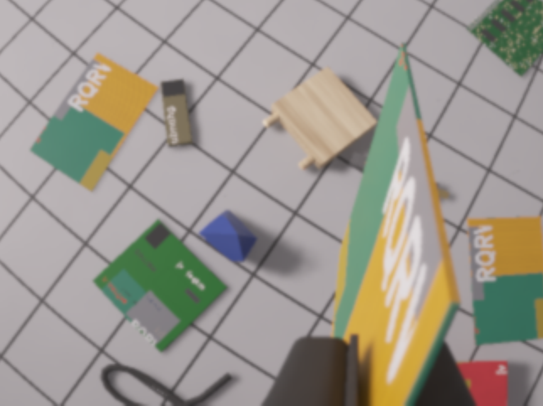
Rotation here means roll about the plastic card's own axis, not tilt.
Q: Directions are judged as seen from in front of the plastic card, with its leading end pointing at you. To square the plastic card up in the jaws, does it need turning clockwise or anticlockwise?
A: Clockwise
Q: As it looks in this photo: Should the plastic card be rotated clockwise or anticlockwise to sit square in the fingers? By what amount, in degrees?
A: Anticlockwise, 14 degrees
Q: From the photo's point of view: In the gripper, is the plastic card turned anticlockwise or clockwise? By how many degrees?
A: Clockwise, 14 degrees
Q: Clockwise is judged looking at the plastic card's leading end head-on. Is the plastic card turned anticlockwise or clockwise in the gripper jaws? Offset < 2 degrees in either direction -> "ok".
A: Anticlockwise
